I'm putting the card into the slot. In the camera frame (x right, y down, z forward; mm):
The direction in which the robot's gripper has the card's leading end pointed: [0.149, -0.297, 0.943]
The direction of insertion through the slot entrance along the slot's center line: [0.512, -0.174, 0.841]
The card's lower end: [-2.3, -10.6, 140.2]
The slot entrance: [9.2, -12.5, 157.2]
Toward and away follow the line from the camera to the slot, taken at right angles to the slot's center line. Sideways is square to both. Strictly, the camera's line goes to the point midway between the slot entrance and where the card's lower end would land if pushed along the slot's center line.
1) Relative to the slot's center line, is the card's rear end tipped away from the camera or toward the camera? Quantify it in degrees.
toward, 20.1°
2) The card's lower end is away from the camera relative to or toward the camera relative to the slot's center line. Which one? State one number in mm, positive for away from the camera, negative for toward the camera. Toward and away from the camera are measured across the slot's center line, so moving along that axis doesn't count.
0.7
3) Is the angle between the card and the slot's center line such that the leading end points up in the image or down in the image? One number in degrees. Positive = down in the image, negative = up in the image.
-11.0
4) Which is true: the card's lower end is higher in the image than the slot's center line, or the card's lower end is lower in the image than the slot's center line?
higher
